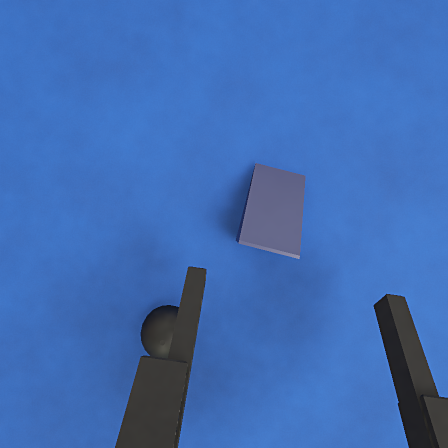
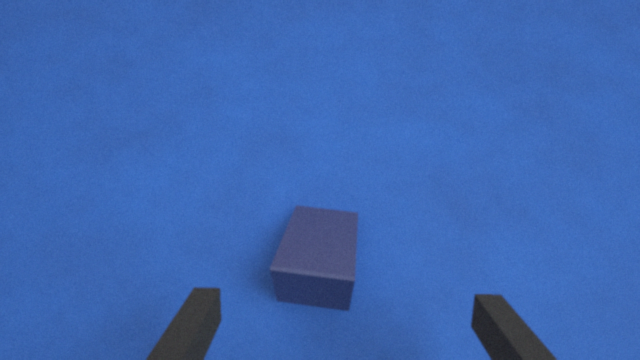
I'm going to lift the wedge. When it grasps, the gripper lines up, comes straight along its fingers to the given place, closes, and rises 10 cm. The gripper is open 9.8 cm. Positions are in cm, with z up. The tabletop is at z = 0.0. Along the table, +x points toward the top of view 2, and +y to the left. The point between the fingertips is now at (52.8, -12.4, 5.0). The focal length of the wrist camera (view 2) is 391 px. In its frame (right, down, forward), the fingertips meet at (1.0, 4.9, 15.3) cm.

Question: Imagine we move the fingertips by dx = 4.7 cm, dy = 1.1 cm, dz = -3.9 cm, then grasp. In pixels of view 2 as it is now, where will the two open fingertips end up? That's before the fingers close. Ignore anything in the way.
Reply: (229, 242) and (408, 246)

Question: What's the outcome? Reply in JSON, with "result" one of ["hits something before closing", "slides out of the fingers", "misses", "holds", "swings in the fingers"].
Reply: {"result": "holds"}

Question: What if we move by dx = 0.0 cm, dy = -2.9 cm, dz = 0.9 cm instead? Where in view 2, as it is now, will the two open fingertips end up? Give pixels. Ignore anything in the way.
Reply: (295, 294) and (557, 300)

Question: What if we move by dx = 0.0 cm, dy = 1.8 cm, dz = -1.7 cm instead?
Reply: (188, 316) and (418, 322)

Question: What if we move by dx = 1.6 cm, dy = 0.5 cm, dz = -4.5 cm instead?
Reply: (233, 303) and (426, 308)
